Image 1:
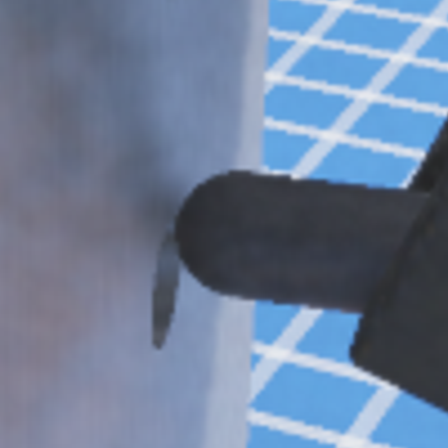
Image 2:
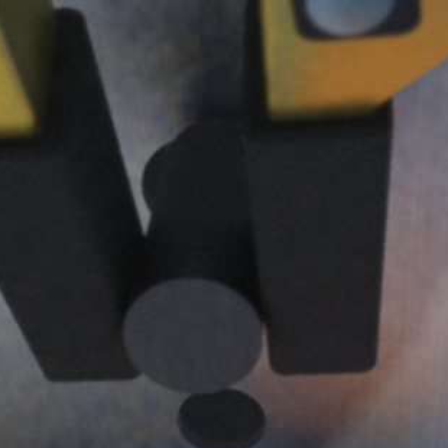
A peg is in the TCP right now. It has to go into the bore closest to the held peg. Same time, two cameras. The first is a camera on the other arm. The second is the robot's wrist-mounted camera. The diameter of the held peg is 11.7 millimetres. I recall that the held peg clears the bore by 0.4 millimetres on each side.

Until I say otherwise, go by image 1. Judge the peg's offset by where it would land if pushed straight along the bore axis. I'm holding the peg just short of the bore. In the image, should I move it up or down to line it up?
down

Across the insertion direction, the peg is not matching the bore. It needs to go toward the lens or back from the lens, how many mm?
Toward the lens, 0.7 mm.

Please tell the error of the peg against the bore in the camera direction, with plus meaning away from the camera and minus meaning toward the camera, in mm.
+0.7 mm

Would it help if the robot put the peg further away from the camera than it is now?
No
